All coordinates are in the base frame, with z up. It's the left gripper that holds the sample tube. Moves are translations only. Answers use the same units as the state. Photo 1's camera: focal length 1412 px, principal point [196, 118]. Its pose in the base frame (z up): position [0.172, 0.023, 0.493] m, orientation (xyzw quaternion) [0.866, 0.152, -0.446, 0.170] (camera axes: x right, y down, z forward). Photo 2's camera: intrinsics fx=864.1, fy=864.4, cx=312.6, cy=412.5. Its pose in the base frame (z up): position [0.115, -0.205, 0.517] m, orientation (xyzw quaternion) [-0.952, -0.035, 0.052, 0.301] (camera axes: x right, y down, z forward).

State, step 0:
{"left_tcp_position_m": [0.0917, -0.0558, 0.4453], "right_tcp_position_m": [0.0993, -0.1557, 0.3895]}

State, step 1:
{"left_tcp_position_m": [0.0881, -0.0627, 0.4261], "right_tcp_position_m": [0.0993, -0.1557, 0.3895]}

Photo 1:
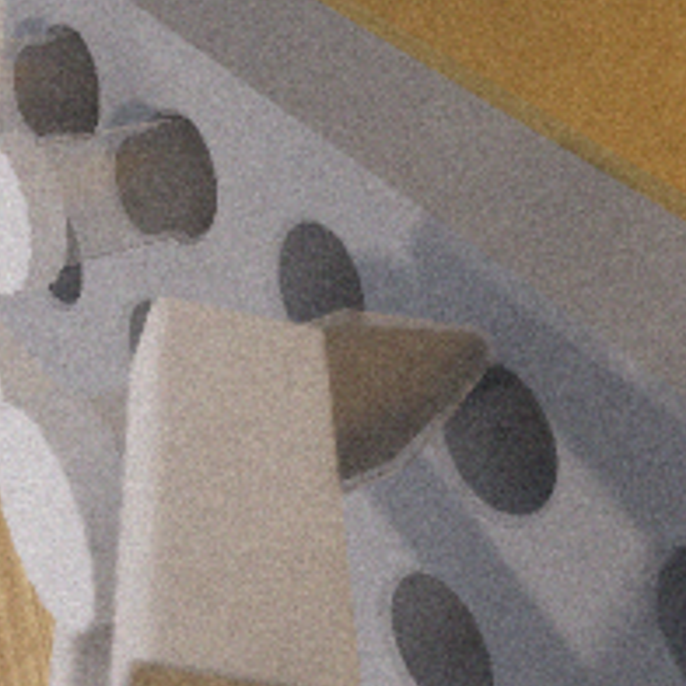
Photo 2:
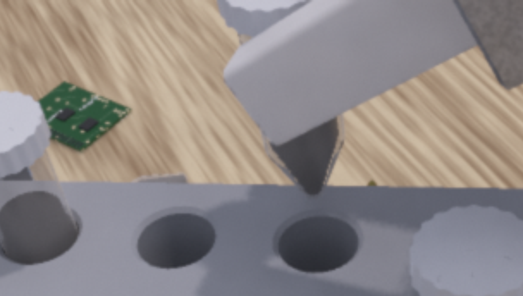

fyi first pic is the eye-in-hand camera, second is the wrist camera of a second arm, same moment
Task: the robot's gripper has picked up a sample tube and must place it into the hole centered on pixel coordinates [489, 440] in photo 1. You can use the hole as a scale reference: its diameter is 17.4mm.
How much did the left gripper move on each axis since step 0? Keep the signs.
[-0.0036, -0.0069, -0.0192]
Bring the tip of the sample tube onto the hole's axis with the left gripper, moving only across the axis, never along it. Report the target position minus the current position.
[0.0018, -0.0121, 0.0000]
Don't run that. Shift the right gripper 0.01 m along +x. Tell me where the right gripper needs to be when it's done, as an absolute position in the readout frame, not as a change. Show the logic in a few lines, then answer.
Now at [0.0993, -0.1557, 0.3895]
Move by [0.0100, 0.0000, 0.0000]
x: 0.0993 + 0.0100 = 0.1093
y: -0.1557 + 0.0000 = -0.1557
z: 0.3895 + 0.0000 = 0.3895
Answer: [0.1093, -0.1557, 0.3895]
